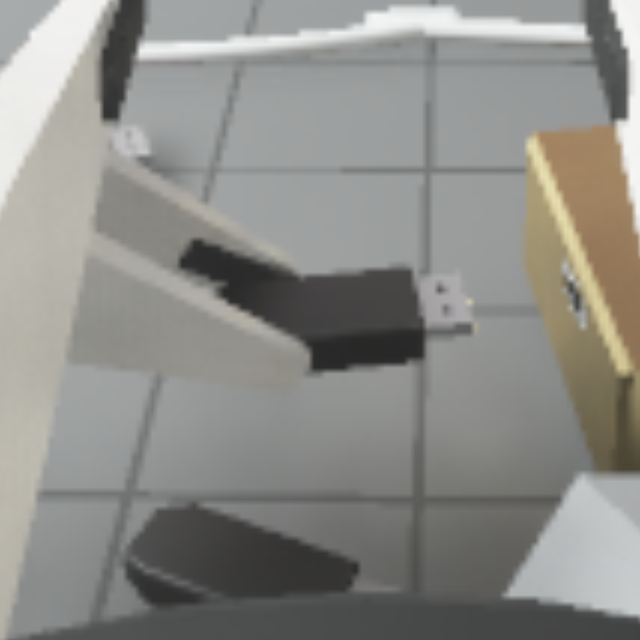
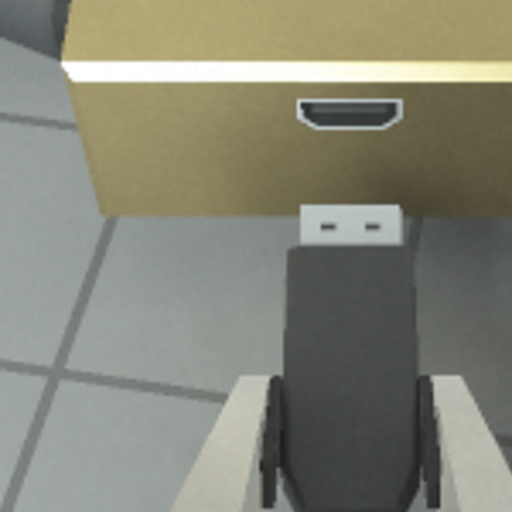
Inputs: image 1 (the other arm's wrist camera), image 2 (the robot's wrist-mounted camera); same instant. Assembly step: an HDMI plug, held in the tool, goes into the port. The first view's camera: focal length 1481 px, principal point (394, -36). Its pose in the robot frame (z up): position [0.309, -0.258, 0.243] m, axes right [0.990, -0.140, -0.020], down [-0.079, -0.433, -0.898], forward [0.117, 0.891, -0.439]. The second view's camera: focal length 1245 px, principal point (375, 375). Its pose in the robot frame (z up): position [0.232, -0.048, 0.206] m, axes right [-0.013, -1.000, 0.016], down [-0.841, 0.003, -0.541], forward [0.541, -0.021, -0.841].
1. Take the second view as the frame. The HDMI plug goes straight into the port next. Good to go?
Yes. It's lined up and straight, so guide it straight in.

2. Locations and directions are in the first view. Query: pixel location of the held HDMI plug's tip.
(467, 307)

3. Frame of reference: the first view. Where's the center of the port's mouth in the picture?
(574, 296)

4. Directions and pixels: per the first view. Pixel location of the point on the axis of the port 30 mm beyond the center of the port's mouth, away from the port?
(411, 313)

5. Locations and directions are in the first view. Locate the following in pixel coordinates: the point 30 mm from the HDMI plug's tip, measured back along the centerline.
(301, 324)

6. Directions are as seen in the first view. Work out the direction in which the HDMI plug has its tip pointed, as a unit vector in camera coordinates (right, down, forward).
[0.99, -0.08, 0.12]

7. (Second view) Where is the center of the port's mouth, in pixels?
(349, 113)

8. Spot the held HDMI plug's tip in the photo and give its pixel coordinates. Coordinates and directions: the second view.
(350, 214)

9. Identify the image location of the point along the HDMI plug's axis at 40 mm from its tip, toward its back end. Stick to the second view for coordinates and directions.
(350, 459)

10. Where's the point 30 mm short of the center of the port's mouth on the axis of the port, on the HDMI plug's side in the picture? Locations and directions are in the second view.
(350, 271)

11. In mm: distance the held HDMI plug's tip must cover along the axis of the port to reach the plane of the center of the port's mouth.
19.9 mm

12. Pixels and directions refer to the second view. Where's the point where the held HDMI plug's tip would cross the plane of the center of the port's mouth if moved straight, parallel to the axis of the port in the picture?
(350, 112)

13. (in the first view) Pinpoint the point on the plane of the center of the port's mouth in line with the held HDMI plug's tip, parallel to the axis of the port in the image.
(574, 295)

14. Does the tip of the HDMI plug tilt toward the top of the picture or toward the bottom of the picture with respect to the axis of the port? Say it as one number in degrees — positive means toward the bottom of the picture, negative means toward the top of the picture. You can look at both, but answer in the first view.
0
